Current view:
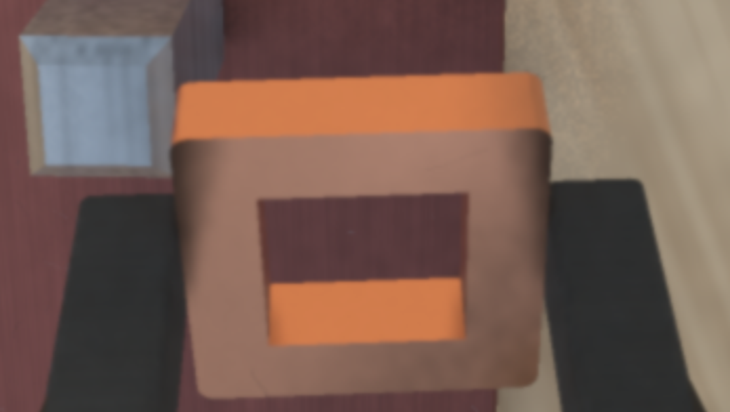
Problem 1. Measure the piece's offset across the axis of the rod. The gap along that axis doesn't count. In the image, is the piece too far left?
No
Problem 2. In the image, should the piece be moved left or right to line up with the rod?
Left
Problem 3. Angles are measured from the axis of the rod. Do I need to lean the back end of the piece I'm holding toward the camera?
Yes.
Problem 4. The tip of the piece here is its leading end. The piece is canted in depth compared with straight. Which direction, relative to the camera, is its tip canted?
Toward the camera
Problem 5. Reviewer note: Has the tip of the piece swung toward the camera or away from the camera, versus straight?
The tip has swung 15° toward the camera.
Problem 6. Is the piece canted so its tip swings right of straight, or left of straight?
Left
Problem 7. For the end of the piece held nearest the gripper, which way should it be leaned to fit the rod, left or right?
left
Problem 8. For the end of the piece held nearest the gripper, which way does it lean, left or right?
right
